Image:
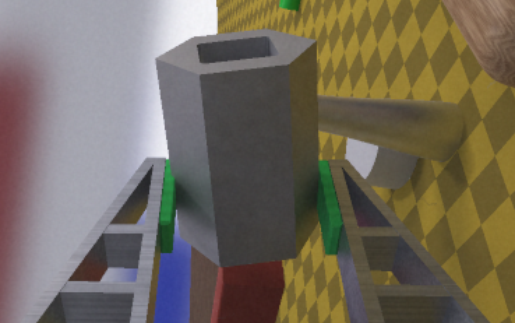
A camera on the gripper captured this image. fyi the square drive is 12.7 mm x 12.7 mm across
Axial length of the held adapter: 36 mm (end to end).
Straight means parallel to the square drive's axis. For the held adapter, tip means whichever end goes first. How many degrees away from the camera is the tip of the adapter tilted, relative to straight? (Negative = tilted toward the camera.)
-9°
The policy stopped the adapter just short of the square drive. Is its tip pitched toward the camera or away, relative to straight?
Its tip is pitched toward the camera.
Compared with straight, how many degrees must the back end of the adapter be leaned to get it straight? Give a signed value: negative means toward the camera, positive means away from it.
-9°
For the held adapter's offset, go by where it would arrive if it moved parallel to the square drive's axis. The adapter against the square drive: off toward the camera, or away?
toward the camera
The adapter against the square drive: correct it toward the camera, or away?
away
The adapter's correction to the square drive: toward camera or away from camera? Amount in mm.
Away from camera, 0.9 mm.
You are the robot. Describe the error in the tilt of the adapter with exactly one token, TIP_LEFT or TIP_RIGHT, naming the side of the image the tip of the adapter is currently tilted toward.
TIP_RIGHT
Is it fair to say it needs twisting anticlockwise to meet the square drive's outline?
No
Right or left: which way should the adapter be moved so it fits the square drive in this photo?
right
